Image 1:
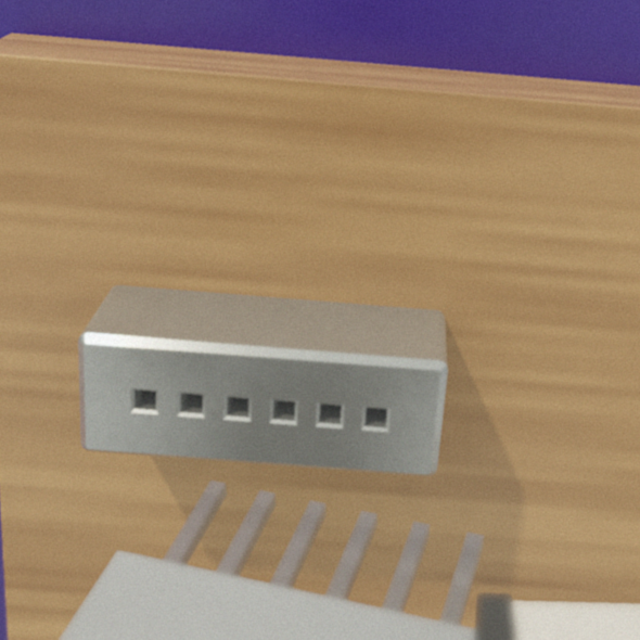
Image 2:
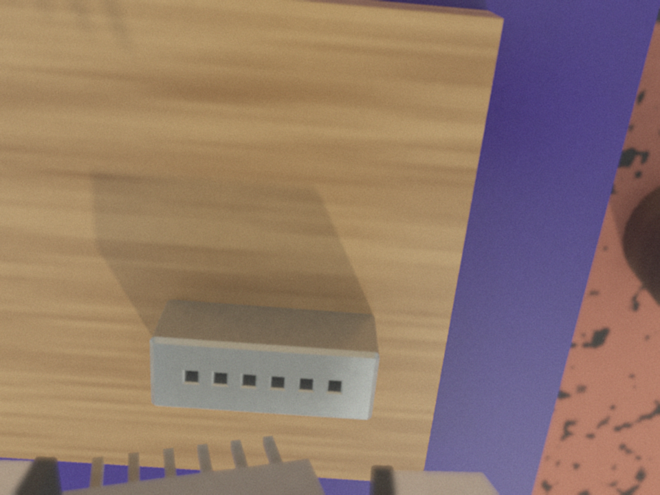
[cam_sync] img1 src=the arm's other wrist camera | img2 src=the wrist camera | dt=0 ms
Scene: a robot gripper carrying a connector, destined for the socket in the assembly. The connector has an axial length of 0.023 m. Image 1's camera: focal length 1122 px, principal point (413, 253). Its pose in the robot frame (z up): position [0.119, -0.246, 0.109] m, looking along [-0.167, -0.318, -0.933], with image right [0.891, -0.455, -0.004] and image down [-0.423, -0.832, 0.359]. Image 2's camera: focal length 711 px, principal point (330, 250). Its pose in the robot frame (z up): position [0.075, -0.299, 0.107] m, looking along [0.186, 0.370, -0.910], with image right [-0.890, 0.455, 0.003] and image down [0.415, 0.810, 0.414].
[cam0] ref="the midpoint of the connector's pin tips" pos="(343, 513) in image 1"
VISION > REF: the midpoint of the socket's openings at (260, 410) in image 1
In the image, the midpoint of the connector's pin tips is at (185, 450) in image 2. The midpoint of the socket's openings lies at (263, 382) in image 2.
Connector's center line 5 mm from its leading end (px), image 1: (307, 593)
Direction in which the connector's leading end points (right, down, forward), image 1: [0.26, -0.51, 0.82]
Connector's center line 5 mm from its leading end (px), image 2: (190, 486)
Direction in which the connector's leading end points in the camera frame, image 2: [-0.26, -0.23, 0.94]
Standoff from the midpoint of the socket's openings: 9.4 mm
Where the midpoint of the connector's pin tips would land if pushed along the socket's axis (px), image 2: (205, 379)
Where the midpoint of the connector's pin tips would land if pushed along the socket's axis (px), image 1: (354, 415)
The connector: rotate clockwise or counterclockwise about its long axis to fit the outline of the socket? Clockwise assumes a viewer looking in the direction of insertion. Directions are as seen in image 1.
Clockwise
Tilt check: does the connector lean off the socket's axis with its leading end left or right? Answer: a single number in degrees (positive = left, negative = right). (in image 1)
-13
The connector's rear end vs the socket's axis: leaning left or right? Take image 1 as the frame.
Left
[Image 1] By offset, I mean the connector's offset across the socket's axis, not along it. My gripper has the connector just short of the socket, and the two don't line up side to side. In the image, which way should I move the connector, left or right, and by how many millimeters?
Left, 5.1 mm
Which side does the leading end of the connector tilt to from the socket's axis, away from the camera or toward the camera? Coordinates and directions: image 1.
Toward
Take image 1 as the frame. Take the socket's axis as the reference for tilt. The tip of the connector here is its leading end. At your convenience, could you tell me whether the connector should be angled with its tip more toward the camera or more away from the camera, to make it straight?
Away
